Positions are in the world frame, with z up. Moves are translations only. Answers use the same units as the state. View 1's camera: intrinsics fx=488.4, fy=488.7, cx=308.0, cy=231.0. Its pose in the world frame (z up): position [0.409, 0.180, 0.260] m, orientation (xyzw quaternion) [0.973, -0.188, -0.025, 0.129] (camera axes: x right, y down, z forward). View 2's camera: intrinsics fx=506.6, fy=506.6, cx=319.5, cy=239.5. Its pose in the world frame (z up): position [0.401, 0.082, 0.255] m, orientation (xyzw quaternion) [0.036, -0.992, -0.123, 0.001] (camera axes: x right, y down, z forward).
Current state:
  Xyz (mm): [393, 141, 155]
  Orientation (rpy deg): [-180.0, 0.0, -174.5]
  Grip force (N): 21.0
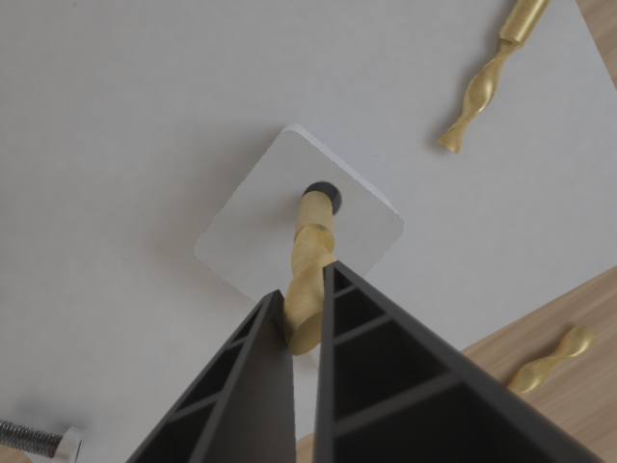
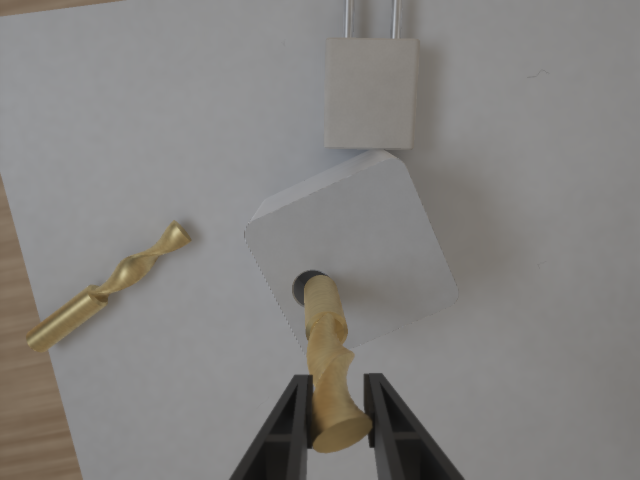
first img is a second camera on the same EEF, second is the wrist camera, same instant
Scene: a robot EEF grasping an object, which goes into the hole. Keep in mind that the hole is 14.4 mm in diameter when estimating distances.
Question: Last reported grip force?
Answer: 21.0 N
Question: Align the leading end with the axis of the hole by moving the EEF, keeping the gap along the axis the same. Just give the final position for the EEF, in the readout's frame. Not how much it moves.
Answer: [396, 142, 155]
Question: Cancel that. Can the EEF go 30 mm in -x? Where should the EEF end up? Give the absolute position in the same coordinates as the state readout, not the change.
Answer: [363, 141, 155]
